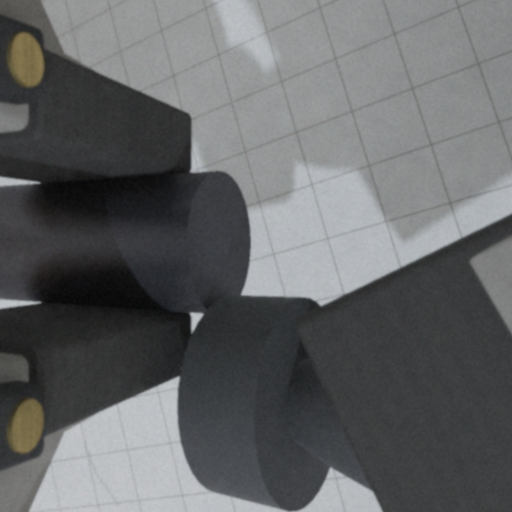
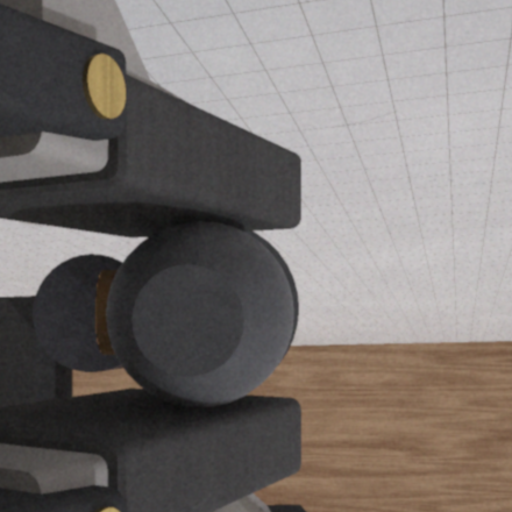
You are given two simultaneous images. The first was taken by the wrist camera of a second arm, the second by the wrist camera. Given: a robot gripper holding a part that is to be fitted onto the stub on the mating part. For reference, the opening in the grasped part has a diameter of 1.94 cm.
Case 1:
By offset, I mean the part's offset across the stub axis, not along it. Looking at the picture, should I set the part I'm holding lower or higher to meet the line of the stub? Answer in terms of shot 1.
higher
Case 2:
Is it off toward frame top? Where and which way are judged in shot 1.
No
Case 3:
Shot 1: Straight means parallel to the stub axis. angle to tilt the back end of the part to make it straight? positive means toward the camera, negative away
-5°
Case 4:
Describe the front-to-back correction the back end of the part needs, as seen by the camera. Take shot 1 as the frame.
Leaning away from the camera
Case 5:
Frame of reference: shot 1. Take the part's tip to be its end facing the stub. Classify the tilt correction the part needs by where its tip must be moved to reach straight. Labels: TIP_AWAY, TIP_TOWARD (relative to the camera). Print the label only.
TIP_TOWARD
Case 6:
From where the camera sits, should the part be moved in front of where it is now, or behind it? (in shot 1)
in front
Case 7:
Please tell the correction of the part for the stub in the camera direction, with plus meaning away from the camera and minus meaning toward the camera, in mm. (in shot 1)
-3 mm
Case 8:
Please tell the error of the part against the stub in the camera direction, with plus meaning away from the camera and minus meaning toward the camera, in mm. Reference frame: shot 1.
+3 mm
